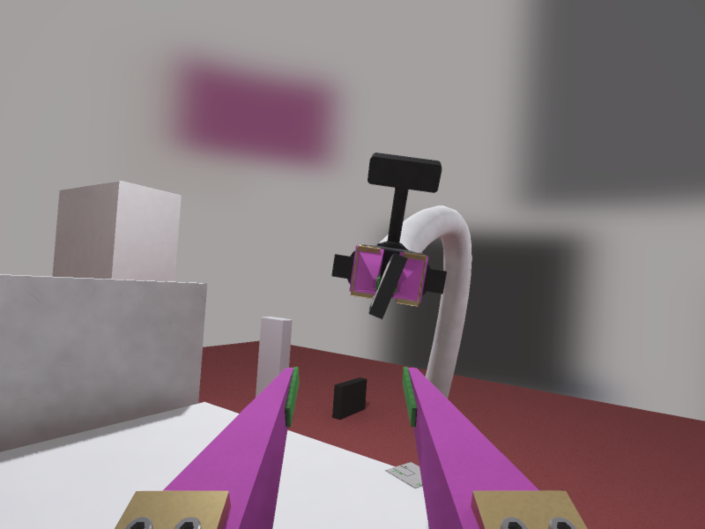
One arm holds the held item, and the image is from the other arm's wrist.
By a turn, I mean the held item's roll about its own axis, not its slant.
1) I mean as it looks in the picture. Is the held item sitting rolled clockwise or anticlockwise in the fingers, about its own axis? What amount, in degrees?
14° clockwise
